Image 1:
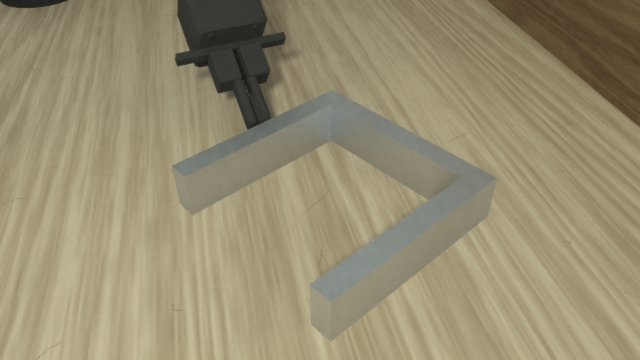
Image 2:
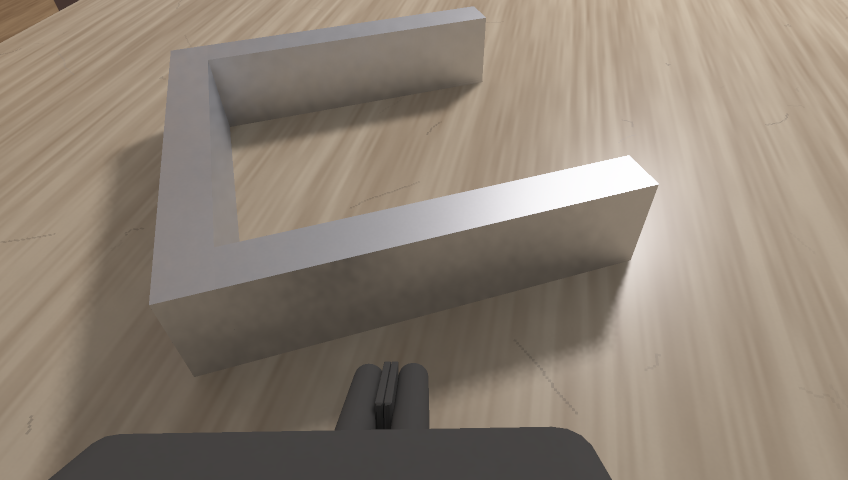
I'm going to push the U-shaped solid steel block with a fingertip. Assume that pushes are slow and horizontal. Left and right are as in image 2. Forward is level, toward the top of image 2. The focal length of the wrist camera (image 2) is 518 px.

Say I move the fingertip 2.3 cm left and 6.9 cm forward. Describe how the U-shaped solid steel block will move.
It slides along with almost no turn.

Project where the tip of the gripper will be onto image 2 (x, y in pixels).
[334, 207]

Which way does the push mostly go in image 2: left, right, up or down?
up

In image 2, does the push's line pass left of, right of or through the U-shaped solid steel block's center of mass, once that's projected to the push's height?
Through it

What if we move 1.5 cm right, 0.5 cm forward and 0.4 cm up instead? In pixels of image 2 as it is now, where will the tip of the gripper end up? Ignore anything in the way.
[452, 364]
